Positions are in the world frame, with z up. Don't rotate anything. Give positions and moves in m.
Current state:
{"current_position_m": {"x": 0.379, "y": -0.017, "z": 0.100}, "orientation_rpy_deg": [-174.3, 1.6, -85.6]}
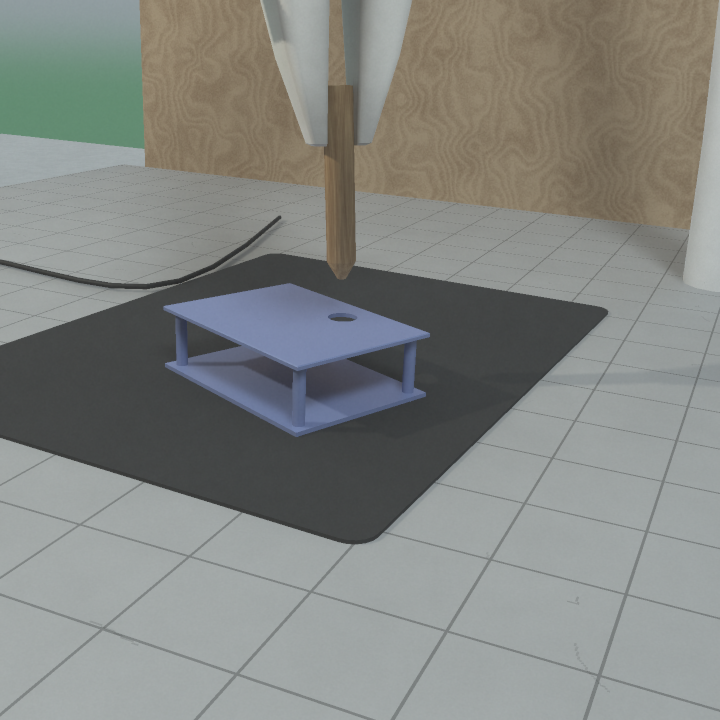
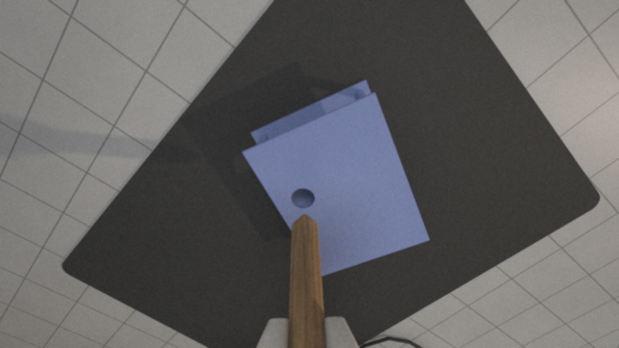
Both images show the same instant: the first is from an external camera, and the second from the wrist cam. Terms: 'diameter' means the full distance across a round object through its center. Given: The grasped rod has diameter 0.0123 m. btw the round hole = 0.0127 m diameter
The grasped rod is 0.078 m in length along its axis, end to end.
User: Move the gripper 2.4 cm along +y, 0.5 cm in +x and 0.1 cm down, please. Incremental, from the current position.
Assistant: {"x": 0.005, "y": 0.024, "z": -0.001}
